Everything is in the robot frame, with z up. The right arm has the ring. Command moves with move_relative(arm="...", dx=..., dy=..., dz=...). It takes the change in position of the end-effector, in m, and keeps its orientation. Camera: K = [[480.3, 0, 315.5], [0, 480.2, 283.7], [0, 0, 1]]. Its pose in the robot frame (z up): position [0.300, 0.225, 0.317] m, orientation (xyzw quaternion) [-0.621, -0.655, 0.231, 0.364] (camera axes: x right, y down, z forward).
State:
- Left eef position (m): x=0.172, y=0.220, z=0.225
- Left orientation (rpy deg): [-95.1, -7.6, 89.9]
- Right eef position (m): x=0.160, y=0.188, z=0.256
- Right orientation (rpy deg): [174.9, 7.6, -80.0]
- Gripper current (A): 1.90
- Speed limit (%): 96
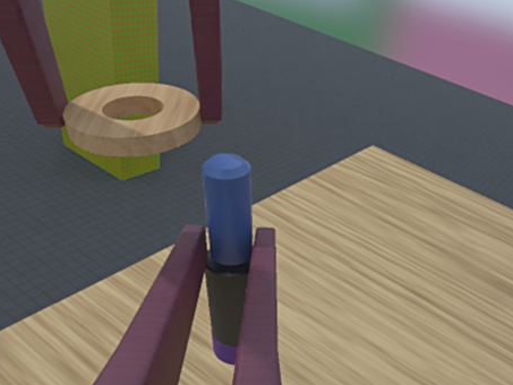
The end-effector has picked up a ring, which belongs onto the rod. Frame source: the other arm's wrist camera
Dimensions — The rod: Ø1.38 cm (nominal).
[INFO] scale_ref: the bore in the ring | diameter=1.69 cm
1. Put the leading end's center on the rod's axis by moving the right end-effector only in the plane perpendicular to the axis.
move_relative(arm="right", dx=0.013, dy=0.027, dz=0.003)

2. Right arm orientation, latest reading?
[174.9, 7.6, -80.0]
